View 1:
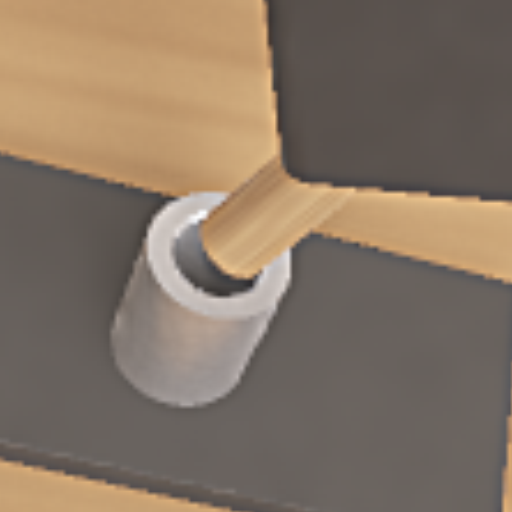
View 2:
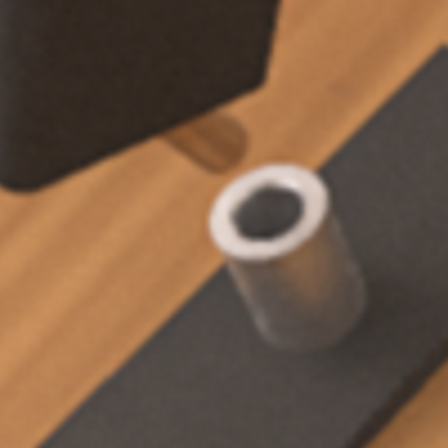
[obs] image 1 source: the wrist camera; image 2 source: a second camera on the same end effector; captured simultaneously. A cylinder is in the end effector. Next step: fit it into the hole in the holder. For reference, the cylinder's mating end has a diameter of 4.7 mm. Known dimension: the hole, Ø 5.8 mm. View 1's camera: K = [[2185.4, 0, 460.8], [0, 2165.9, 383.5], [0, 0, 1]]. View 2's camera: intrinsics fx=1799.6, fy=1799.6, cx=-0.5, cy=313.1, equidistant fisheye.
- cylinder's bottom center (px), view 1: (232, 243)
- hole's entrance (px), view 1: (219, 254)
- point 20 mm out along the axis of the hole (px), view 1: (300, 75)
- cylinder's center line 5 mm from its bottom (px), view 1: (281, 203)
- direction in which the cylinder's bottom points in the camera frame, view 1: [-0.64, 0.44, 0.63]
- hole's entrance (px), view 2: (267, 210)
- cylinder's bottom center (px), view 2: (221, 146)
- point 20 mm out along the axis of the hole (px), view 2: (184, 29)
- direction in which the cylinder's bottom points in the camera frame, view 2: [0.56, 0.26, 0.79]
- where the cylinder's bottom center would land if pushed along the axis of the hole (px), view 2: (244, 195)
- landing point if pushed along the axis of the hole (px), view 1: (211, 290)

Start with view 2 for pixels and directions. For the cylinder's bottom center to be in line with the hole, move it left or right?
right

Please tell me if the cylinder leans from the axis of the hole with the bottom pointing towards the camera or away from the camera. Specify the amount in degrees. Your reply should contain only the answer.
away, 16 degrees
